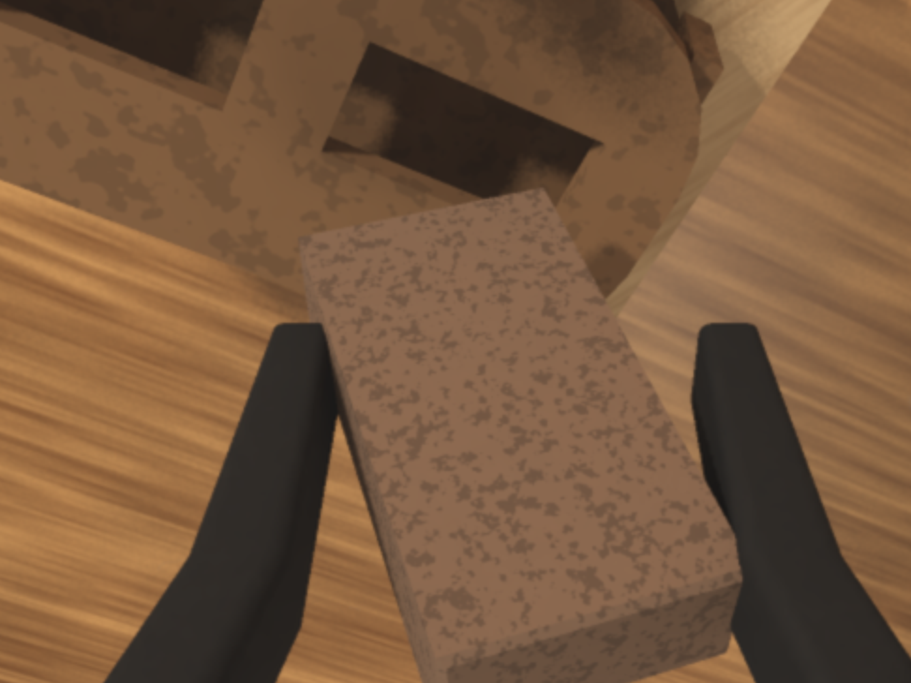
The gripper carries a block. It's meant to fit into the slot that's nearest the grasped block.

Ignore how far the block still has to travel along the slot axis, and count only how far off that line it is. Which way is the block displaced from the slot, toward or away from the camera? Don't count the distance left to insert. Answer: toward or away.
away
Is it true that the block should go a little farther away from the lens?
No
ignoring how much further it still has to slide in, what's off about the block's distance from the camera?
it's too far
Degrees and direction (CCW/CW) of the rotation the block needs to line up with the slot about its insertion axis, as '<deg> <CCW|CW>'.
26 CW
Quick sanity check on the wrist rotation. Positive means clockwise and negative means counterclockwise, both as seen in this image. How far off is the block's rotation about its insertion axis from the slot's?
-26°
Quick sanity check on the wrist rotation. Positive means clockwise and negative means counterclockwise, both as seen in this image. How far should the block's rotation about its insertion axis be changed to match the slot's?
26°
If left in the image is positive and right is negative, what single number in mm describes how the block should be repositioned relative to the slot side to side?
-2.7 mm
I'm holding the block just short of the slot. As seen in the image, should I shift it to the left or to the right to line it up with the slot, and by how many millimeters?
To the right, 2.7 mm
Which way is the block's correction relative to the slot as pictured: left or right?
Right
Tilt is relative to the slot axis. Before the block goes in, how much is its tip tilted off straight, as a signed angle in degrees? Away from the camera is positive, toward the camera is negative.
-6°
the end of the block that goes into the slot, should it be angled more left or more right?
right
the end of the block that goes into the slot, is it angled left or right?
left
